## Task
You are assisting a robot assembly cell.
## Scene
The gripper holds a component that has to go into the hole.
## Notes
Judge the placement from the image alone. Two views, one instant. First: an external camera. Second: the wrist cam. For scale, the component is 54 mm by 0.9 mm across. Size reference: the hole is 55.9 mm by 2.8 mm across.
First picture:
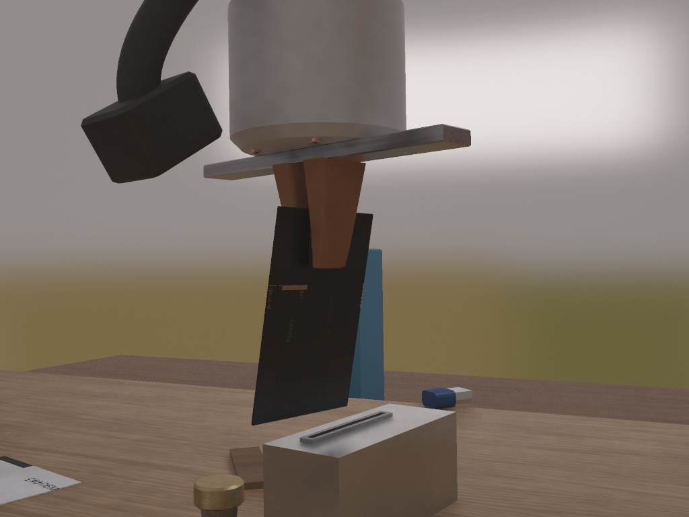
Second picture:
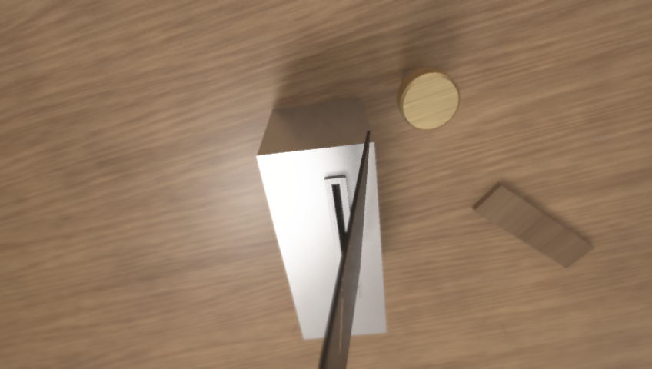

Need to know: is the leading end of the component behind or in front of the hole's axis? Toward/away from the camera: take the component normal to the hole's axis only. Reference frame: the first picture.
in front
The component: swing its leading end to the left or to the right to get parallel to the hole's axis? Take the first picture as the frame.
right
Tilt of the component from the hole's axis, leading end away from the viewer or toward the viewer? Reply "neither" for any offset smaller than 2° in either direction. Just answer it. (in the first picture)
away
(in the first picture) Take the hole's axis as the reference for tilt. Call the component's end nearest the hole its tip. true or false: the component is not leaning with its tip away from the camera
false
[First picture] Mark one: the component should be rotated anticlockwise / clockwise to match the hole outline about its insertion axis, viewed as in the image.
anticlockwise
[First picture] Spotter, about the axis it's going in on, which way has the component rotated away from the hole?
Clockwise
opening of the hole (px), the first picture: [349, 424]
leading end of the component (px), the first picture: [302, 415]
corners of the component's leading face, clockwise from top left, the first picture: [253, 424], [343, 406], [345, 406], [255, 425]
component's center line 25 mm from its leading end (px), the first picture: [309, 356]
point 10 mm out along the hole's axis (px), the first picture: [349, 401]
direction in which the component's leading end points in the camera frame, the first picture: [-0.13, 0.99, 0.11]
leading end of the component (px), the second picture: [363, 207]
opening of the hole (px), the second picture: [344, 247]
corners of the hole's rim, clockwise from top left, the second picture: [331, 184], [339, 183], [354, 298], [347, 298]
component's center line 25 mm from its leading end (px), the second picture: [354, 263]
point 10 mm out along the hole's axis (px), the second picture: [345, 267]
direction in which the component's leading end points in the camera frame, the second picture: [0.18, -0.53, 0.83]
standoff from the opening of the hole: 7.1 mm
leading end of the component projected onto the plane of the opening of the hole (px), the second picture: [361, 195]
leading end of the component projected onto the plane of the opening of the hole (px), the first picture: [302, 432]
